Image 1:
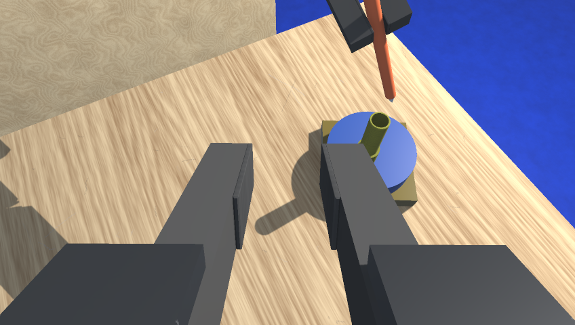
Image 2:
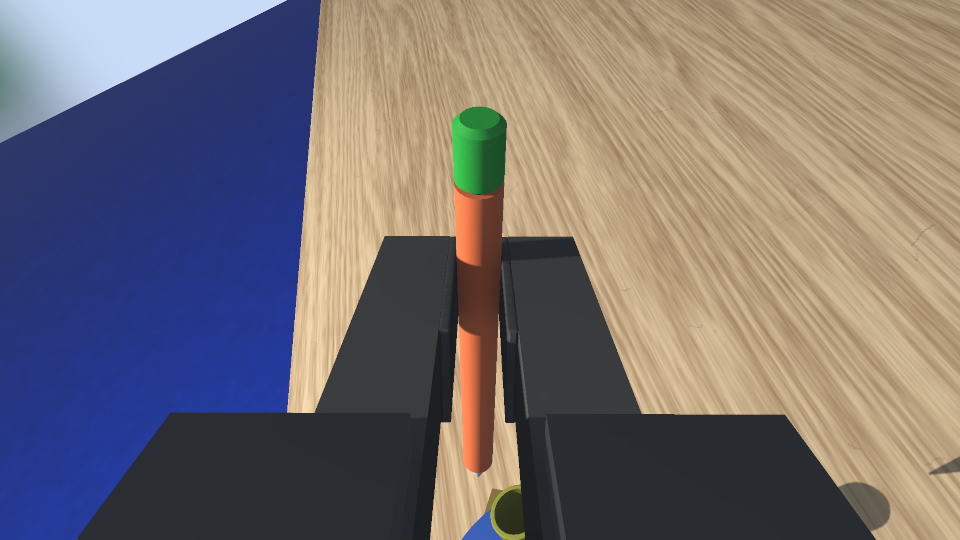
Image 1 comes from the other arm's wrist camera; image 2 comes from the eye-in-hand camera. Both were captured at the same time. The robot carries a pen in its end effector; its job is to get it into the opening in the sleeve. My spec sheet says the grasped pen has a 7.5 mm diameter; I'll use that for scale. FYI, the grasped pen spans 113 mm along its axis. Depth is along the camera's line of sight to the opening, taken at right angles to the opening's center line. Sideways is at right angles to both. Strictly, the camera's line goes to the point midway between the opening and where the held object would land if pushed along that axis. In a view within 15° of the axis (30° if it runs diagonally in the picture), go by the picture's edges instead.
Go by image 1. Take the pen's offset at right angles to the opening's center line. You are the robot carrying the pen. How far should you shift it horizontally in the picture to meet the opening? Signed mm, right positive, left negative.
-3 mm

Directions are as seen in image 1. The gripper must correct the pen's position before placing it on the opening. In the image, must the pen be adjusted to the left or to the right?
To the left

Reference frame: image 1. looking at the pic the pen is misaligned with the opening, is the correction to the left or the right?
to the left

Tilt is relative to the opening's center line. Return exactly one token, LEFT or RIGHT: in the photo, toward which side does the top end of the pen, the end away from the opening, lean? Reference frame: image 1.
LEFT

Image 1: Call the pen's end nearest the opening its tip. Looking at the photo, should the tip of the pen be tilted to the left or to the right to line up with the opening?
To the left.

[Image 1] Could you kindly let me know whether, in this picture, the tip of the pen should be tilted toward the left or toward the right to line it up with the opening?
The tip should be tilted toward the left.

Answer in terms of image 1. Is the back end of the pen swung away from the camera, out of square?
No

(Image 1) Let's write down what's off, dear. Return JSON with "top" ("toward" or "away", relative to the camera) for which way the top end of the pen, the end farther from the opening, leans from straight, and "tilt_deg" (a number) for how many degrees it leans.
{"top": "toward", "tilt_deg": 13.5}

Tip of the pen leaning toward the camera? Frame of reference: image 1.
No

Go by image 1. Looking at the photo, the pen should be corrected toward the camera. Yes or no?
Yes
